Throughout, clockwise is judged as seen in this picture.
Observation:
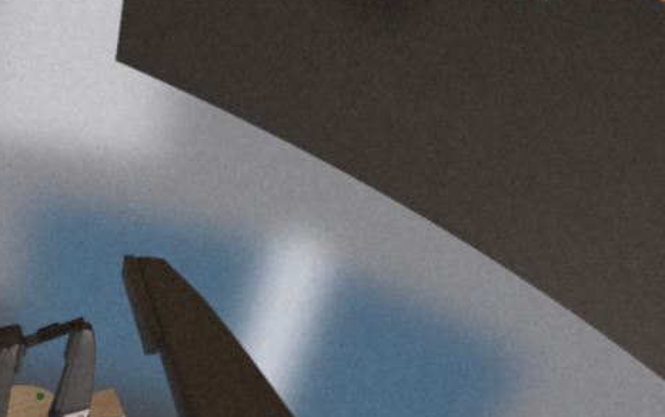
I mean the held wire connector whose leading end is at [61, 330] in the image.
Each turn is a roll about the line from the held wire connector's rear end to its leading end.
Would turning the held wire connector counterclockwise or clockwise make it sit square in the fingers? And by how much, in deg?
clockwise, 7°
